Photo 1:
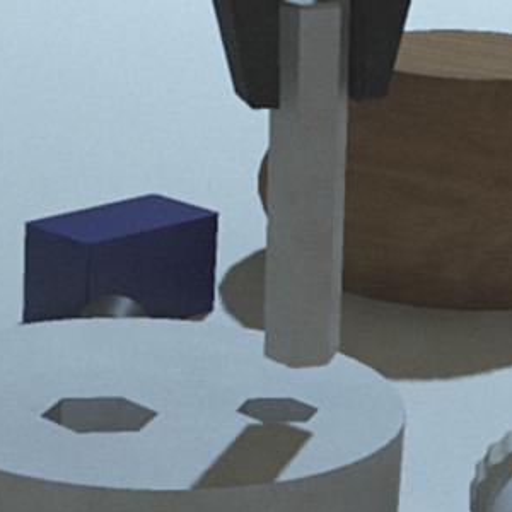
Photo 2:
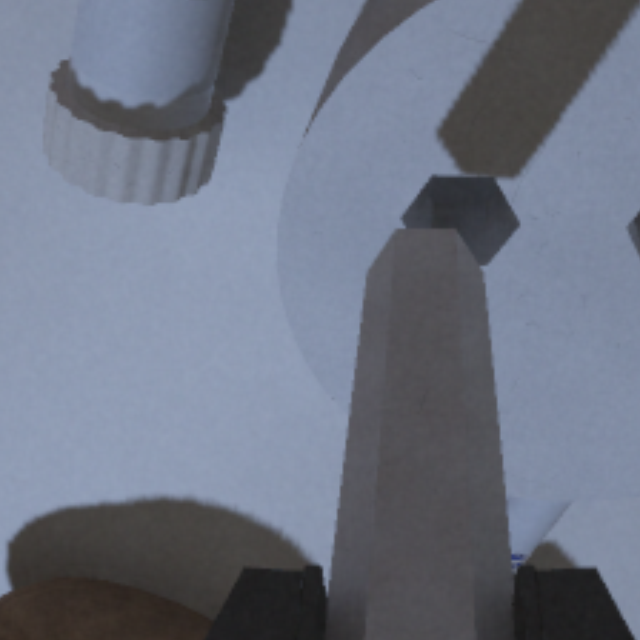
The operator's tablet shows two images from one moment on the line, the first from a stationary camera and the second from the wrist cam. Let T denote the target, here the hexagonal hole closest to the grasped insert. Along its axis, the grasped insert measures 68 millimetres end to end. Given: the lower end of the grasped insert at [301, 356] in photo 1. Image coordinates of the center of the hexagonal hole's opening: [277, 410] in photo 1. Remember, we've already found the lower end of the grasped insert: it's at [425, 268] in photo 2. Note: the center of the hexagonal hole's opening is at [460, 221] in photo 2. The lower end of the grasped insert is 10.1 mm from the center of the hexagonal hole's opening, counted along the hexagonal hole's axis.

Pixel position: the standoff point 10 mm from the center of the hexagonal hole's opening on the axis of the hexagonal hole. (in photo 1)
[280, 359]
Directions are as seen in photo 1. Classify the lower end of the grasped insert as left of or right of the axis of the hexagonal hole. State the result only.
right
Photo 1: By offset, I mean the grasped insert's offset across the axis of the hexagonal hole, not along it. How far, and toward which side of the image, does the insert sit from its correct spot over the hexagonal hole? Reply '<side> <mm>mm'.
right 3.8mm
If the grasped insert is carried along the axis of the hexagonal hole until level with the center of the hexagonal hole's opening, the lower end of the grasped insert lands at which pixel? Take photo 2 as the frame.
[429, 224]
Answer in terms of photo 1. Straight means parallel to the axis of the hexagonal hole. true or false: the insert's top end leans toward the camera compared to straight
true
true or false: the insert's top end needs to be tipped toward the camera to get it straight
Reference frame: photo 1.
false
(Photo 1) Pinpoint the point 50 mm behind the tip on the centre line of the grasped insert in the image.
[308, 95]
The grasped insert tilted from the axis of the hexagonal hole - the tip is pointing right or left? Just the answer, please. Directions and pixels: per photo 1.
right
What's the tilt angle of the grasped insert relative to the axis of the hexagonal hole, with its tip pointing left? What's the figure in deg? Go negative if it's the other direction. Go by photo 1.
-1.8
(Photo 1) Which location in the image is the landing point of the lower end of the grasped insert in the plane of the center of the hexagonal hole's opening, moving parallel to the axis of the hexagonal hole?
[298, 408]
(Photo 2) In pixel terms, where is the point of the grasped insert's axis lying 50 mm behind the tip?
[420, 612]
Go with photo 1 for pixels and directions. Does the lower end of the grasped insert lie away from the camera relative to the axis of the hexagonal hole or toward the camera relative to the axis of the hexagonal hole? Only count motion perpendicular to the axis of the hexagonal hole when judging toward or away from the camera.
away
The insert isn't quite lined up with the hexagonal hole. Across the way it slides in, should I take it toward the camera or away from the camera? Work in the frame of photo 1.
toward
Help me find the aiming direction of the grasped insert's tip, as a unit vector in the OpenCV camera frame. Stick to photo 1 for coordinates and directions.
[0.04, 0.90, 0.43]
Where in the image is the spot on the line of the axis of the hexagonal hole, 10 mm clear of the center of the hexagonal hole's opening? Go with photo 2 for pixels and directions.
[459, 265]
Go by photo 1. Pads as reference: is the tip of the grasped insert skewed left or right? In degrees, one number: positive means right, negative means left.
-0.7
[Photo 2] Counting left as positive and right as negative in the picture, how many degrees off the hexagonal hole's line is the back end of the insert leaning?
-2.7°
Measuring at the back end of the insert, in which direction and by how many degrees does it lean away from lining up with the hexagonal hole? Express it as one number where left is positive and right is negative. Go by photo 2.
-2.7°
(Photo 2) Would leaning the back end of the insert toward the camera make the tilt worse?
Yes
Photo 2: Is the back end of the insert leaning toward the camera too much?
Yes
